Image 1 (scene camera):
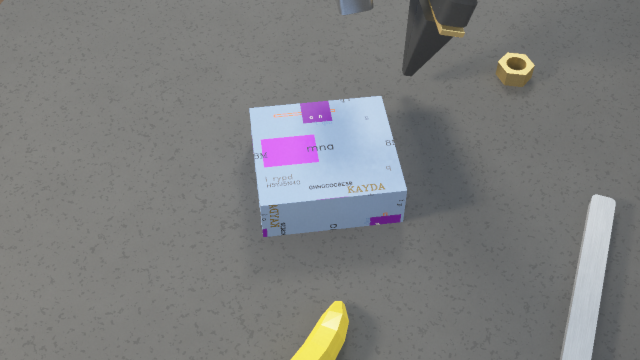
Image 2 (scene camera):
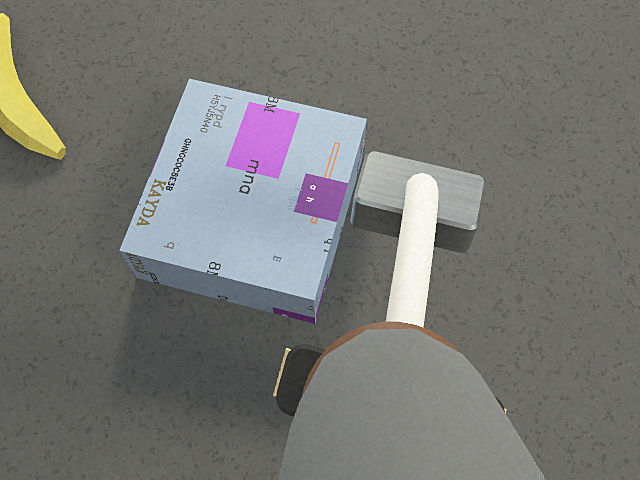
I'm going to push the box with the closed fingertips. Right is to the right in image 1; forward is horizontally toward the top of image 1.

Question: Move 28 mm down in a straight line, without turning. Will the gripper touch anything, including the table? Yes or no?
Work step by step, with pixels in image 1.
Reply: Path of the gripper's tip: (406, 74) to (404, 94)
Height above the table: 20 mm to -8 mm
After 19 mm, a finger hits the table at (408, 89).
Answer: Yes
